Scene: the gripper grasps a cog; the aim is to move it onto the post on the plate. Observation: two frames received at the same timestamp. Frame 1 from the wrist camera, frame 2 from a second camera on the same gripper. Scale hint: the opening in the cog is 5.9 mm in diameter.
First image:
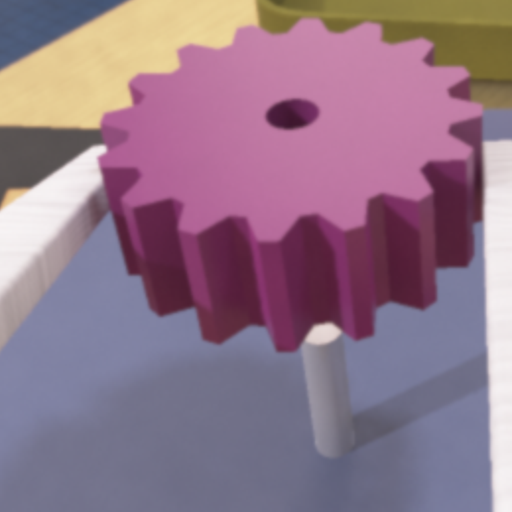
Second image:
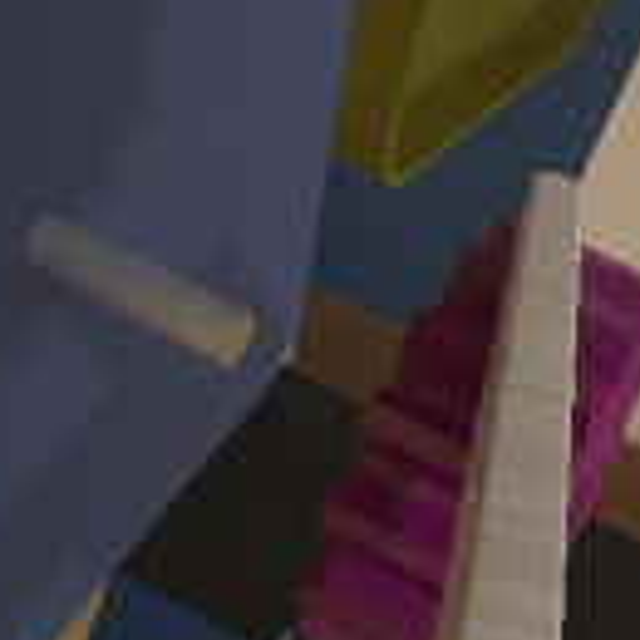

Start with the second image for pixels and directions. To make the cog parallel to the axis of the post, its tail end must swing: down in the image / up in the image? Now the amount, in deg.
0°
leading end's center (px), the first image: [306, 219]
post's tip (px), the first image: [320, 328]
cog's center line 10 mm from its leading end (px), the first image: [297, 150]
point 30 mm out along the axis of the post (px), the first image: [296, 137]
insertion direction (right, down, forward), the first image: [0.01, 0.81, 0.59]
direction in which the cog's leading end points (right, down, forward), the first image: [0.01, 0.81, 0.59]
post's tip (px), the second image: [237, 340]
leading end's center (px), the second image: [416, 432]
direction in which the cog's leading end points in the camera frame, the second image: [-0.90, -0.43, 0.06]
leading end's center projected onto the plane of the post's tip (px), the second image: [236, 342]
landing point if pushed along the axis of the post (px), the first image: [320, 329]
